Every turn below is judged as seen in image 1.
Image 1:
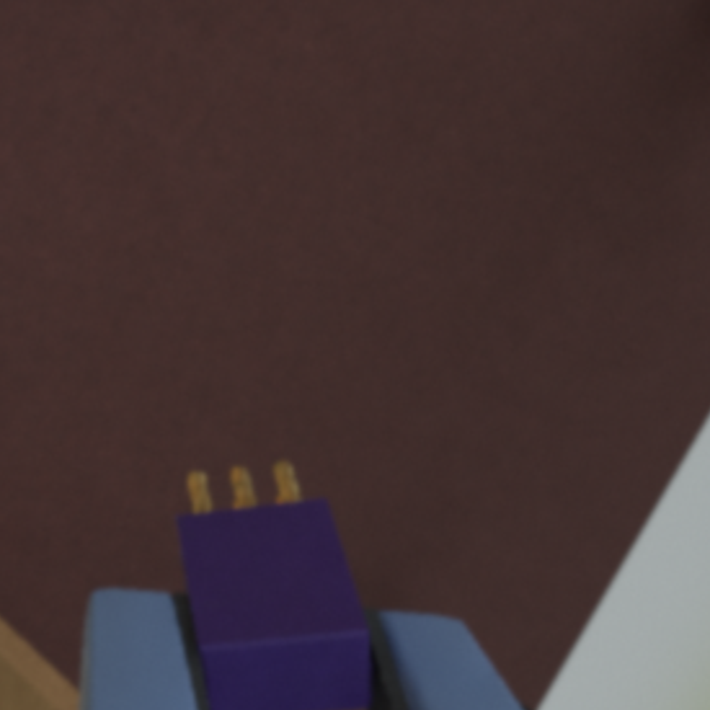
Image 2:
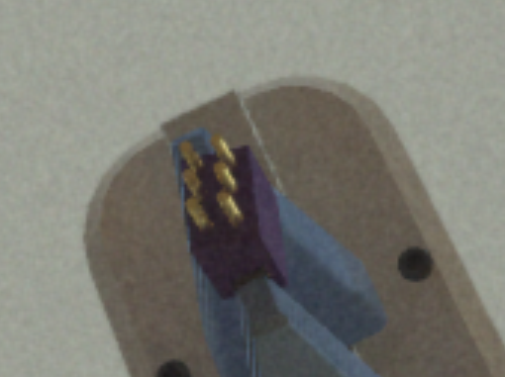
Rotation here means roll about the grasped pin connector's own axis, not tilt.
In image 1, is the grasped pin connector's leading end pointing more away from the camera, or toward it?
Away
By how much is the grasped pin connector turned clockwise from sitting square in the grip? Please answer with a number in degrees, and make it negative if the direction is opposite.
-15
